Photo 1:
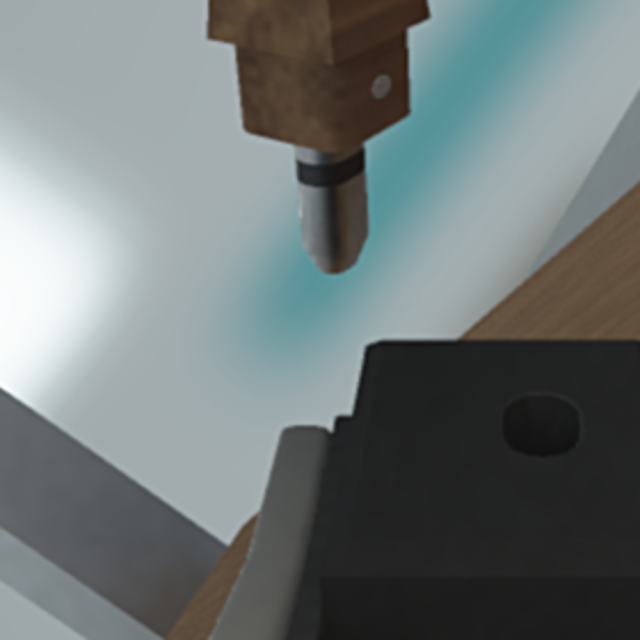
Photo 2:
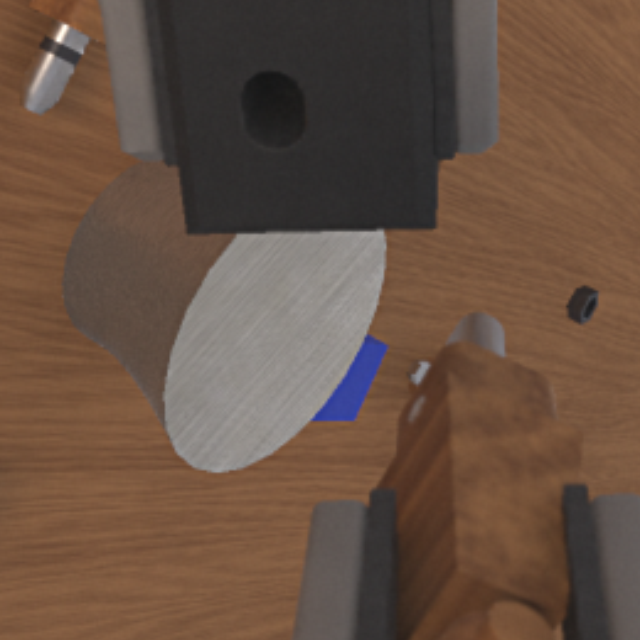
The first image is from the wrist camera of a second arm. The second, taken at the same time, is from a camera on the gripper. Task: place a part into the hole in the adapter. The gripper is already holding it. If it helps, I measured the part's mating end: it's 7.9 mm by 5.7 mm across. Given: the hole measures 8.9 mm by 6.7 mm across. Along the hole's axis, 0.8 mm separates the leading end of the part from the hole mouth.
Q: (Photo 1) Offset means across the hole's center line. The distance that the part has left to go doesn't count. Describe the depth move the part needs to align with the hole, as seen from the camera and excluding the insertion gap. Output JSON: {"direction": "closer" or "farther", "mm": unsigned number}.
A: {"direction": "closer", "mm": 28}

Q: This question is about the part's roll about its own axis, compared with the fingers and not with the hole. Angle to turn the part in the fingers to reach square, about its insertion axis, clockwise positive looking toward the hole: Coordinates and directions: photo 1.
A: -29°

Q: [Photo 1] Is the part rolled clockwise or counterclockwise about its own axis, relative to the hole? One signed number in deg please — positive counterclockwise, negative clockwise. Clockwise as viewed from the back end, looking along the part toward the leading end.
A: -29

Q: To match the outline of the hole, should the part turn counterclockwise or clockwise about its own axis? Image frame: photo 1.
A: counterclockwise
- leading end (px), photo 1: [338, 264]
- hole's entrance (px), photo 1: [541, 422]
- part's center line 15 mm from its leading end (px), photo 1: [328, 133]
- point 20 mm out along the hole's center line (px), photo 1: [544, 215]
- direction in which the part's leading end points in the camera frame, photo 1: [0.00, 0.90, 0.43]
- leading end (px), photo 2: [474, 327]
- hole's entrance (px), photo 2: [273, 111]
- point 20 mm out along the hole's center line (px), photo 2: [245, 188]
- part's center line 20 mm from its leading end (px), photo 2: [476, 427]
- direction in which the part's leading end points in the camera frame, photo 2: [-0.01, -0.44, 0.90]
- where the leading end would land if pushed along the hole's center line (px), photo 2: [473, 324]
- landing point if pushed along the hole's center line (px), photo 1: [338, 271]
